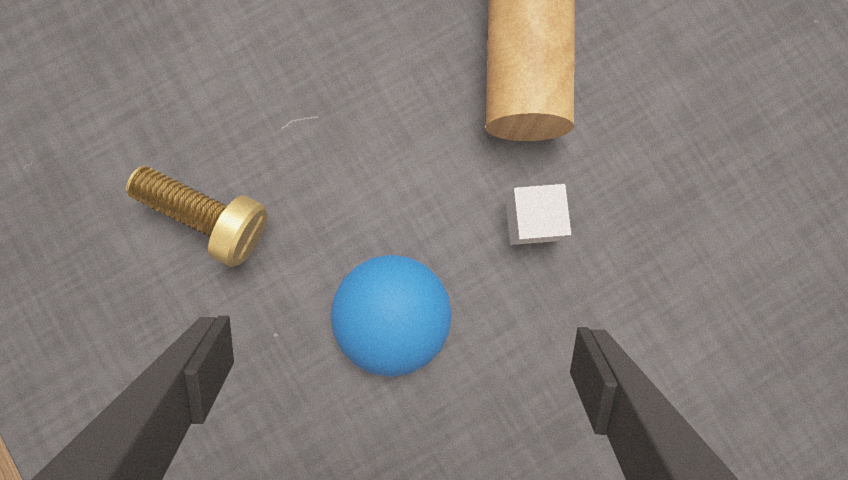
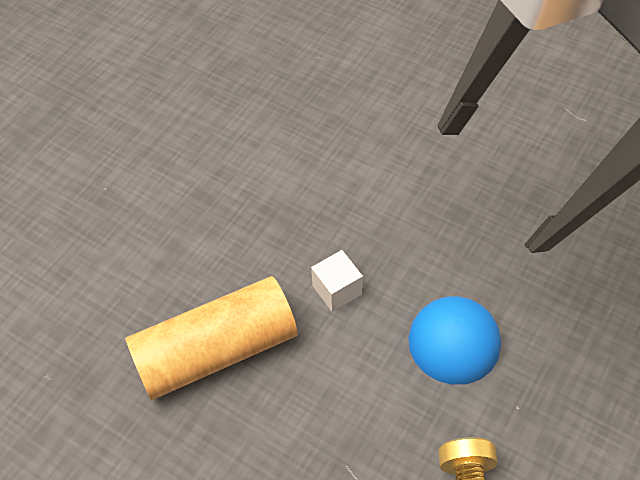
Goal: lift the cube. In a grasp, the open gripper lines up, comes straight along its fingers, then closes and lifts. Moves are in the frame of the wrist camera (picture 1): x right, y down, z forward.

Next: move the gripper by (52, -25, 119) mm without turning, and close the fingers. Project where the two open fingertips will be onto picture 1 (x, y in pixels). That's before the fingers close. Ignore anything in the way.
(456, 228) and (623, 234)

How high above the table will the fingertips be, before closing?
31 mm

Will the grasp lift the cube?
No

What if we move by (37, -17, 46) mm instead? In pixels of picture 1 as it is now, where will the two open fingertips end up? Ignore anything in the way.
(415, 250) and (658, 258)

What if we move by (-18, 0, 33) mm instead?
(205, 317) and (472, 325)

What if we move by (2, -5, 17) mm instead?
(265, 306) and (561, 316)

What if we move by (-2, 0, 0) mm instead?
(221, 338) and (562, 349)
